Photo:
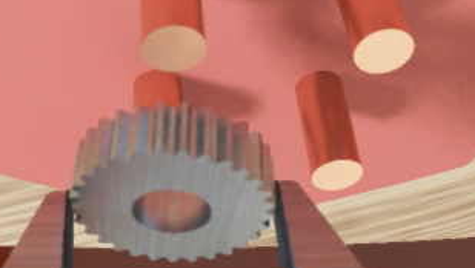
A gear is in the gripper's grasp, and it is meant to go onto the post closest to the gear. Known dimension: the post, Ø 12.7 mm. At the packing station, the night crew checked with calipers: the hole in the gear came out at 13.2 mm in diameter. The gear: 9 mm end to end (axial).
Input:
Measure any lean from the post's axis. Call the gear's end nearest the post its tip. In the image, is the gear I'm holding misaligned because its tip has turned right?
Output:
Yes

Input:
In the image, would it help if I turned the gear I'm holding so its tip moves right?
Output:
No

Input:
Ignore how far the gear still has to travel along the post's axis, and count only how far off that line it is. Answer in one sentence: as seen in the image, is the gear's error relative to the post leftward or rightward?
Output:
Its error is leftward.

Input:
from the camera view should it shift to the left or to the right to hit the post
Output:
to the right

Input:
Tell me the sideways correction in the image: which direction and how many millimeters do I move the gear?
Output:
Right, 1.2 mm
